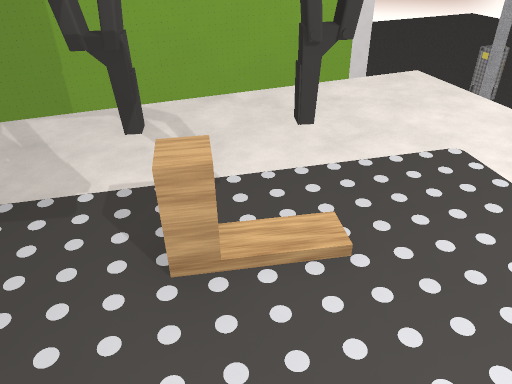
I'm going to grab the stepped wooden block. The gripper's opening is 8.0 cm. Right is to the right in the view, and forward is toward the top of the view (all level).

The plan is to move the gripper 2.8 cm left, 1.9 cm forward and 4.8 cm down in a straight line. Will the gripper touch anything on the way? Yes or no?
No
